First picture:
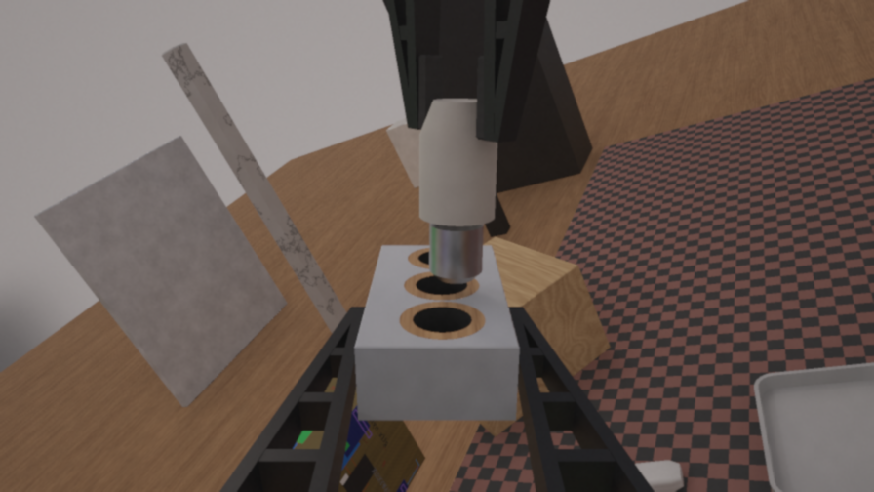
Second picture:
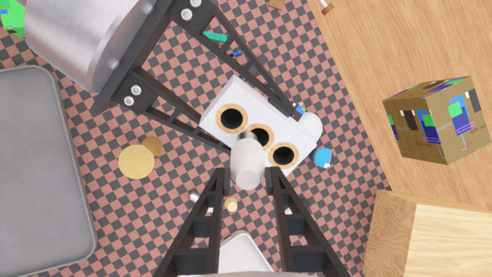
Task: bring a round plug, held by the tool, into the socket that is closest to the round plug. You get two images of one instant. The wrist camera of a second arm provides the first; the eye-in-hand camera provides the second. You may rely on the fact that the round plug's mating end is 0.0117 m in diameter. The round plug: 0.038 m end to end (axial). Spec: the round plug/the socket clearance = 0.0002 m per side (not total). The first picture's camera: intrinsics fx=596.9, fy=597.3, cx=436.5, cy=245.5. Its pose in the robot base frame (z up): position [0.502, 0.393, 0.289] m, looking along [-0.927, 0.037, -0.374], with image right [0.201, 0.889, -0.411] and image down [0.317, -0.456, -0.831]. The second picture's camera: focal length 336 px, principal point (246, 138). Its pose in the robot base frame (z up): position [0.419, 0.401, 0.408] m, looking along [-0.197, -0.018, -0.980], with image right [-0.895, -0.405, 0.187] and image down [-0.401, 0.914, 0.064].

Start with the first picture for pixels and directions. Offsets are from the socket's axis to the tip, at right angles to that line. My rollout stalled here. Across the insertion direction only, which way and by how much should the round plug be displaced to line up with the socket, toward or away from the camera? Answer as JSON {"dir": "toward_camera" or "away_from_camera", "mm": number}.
{"dir": "away_from_camera", "mm": 5.5}

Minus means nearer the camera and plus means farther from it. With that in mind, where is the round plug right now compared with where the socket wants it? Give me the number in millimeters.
-5.5 mm

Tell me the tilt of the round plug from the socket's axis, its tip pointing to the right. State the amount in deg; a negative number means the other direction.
-1

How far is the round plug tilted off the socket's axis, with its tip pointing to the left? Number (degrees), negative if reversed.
1

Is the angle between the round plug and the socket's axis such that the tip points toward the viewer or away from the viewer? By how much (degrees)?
1° toward
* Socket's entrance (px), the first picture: (441, 284)
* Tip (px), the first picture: (455, 277)
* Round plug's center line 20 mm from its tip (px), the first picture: (457, 188)
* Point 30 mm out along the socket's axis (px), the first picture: (441, 156)
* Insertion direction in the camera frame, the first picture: [0.00, 0.95, 0.32]
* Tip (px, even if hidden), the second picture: (246, 139)
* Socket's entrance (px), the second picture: (258, 137)
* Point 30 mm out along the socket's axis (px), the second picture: (260, 166)
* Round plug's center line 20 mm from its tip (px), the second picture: (247, 158)
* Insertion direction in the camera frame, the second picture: [0.00, -0.44, 0.90]
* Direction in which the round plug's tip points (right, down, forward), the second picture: [-0.01, -0.46, 0.89]
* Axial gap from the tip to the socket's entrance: 4.2 mm
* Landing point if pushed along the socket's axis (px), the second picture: (246, 136)
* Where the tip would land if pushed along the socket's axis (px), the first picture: (455, 294)
